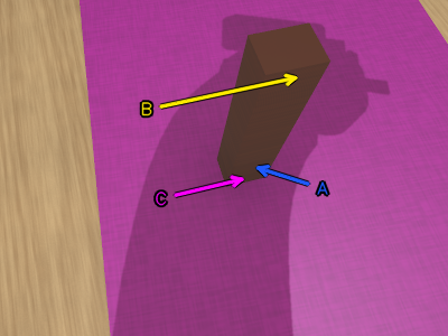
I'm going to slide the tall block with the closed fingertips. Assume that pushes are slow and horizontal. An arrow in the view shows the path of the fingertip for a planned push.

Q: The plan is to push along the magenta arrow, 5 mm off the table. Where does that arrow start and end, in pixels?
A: From [175, 195] to [241, 179]

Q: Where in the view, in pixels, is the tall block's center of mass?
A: [258, 123]

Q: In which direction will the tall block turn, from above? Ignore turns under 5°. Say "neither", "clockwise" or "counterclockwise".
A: counterclockwise
